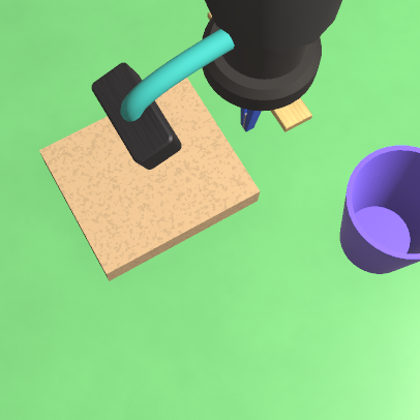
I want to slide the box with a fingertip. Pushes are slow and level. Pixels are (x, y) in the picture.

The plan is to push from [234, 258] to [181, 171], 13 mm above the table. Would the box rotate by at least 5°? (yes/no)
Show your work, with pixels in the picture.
In the picture, it goes mostly up.
The center of mass is at [149, 175].
The push's line passes right of the center of mass.
Pushing up, right of the center of mass, turns it counterclockwise.
Answer: yes
